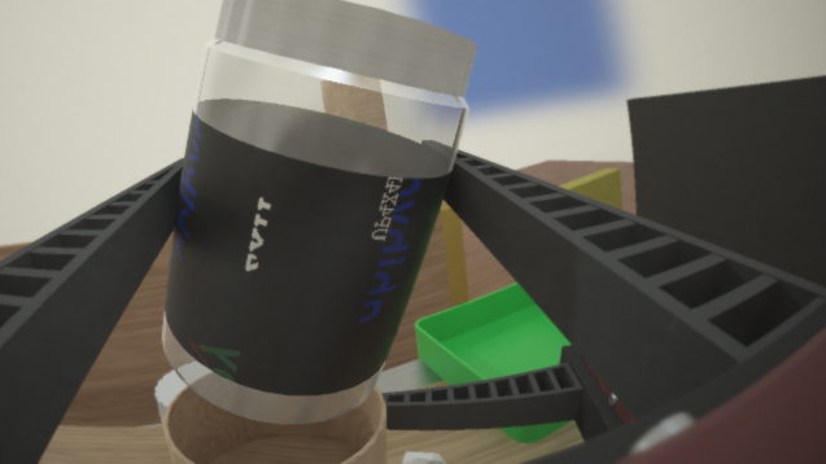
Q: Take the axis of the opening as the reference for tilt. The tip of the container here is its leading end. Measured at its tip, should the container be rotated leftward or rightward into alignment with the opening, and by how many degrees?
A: Rightward, 15°
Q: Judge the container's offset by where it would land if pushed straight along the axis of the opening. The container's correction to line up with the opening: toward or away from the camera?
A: Toward
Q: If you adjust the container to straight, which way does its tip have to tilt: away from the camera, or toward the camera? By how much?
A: Toward the camera, 12 degrees
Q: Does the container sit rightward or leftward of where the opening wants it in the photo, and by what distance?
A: Rightward, 1.8 mm
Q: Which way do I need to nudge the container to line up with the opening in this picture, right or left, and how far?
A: Left, 1.8 mm
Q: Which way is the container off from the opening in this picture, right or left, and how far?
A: Right, 1.8 mm
